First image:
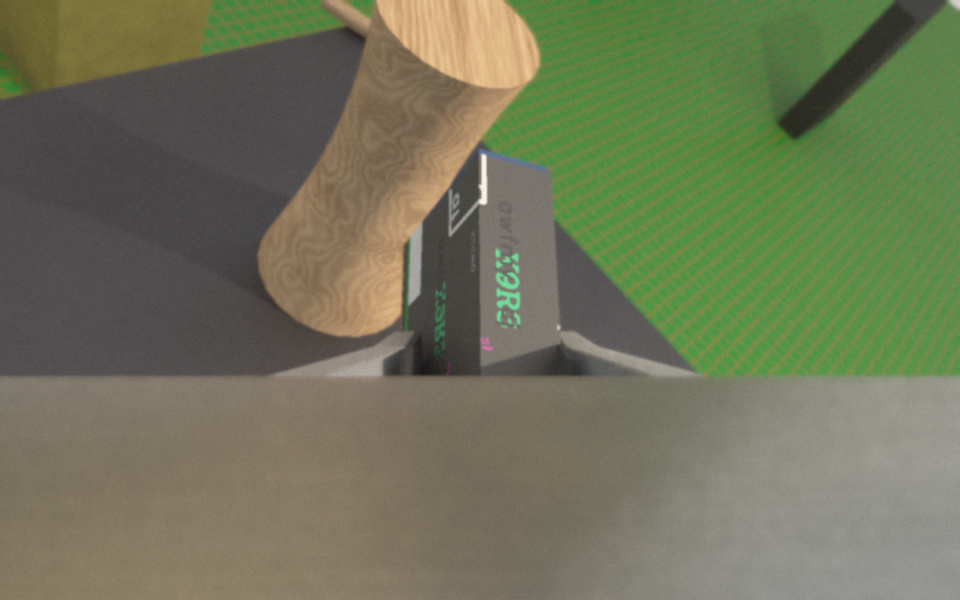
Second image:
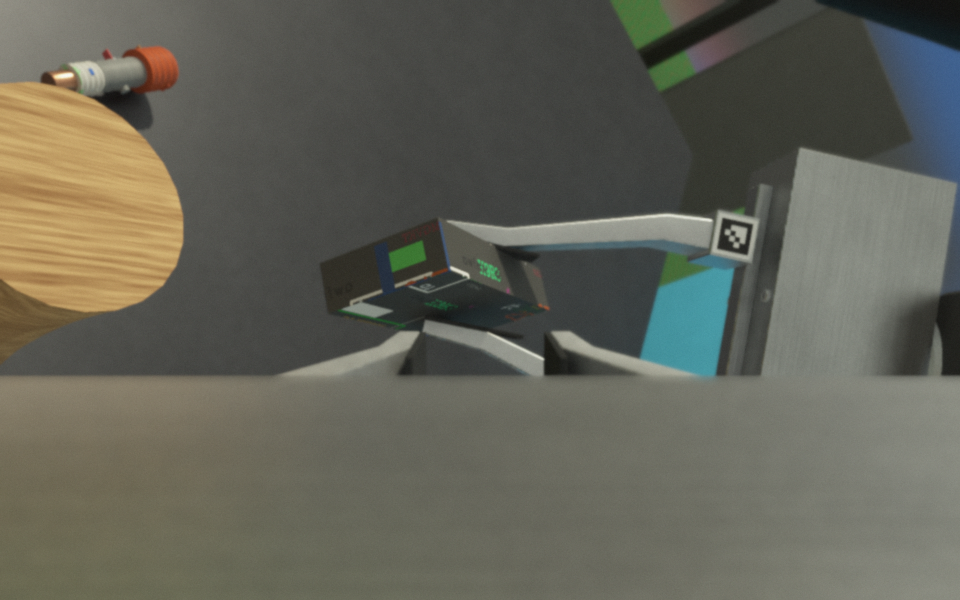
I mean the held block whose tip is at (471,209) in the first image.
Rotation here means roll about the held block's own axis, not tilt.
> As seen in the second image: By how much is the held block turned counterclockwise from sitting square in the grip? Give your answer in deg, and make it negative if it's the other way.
26

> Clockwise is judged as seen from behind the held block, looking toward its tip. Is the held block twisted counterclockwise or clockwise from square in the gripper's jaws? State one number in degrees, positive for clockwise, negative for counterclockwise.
26

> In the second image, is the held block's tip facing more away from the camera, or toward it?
Toward
